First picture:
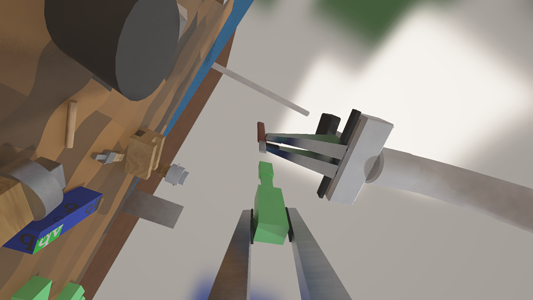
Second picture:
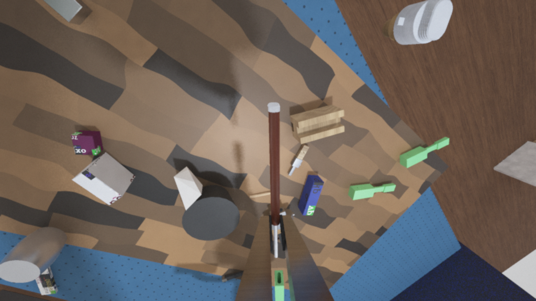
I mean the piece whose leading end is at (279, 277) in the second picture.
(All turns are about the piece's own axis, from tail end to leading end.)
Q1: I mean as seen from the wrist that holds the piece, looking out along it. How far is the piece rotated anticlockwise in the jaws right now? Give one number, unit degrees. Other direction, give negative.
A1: -15
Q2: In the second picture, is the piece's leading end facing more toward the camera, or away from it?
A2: toward
